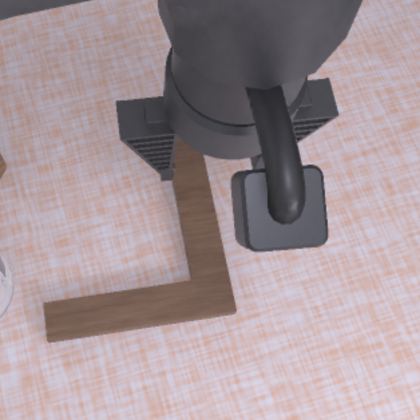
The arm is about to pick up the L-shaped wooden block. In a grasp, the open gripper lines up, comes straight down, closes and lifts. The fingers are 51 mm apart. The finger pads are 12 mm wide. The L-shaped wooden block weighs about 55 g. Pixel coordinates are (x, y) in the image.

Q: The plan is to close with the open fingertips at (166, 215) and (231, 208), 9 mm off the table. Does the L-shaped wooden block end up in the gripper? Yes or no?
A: Yes
